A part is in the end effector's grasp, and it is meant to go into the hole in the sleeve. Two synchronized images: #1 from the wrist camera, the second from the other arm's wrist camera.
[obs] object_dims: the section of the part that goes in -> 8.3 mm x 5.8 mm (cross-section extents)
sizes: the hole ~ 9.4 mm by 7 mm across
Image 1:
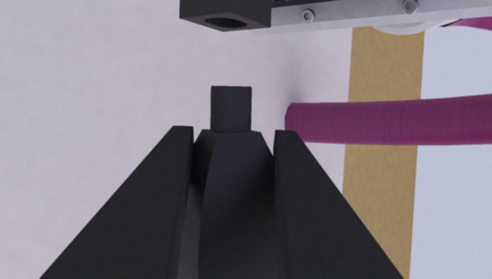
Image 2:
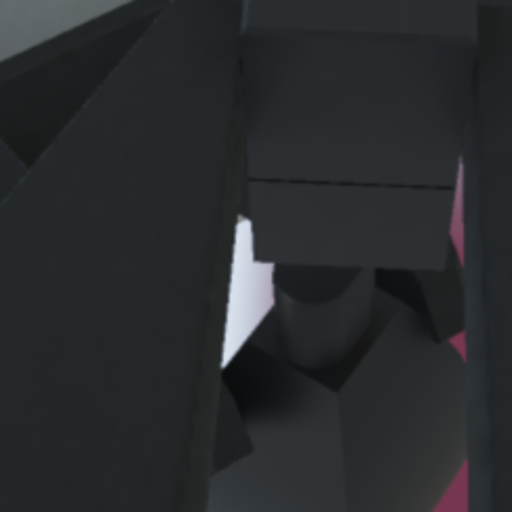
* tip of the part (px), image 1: (231, 85)
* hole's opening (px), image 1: (226, 23)
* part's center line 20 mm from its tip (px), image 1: (229, 187)
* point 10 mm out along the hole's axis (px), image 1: (224, 74)
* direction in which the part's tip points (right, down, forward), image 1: [0.02, -0.99, -0.12]
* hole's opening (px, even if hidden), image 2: (353, 167)
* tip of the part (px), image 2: (323, 257)
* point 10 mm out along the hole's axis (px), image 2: (349, 244)
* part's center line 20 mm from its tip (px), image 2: (327, 394)
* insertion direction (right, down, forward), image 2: [0.04, -0.57, -0.82]
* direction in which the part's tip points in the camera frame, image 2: [0.01, -0.62, -0.78]
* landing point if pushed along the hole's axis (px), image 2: (325, 165)
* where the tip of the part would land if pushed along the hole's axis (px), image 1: (233, 22)
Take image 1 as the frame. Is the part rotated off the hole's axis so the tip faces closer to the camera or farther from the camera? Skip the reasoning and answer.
closer
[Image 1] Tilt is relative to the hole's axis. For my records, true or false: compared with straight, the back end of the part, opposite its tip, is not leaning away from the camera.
False
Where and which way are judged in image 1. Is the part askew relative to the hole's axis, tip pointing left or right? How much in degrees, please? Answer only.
1° left
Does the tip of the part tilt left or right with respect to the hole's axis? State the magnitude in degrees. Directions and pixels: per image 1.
1° left
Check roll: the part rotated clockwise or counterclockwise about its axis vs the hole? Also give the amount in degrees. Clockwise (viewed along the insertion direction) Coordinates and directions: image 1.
31° counterclockwise
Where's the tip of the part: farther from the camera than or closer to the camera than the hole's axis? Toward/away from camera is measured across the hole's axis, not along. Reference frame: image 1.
closer
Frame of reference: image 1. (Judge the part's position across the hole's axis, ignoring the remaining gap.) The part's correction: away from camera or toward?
Away from the camera.
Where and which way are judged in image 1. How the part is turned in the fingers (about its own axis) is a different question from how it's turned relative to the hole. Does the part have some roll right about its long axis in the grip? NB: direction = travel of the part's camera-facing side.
yes
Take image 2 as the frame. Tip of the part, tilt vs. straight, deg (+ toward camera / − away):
-4°
